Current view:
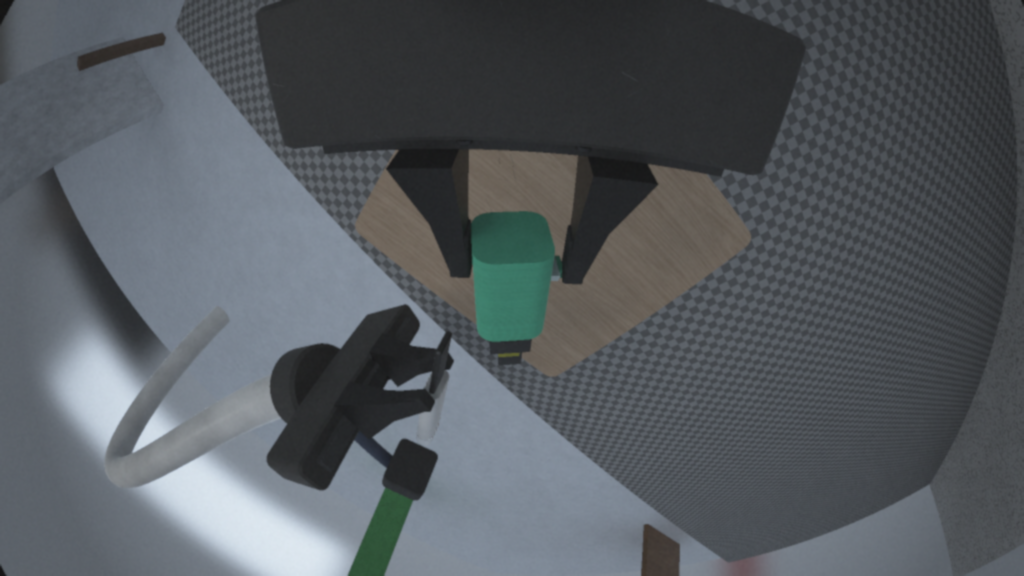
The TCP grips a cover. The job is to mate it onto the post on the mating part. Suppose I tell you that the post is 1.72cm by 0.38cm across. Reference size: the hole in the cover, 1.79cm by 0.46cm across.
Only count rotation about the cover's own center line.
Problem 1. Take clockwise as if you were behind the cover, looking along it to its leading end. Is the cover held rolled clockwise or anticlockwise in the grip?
Anticlockwise

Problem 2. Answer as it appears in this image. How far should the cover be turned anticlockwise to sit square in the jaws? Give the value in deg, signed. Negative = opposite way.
-8

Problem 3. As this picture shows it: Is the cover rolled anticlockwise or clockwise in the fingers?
Anticlockwise
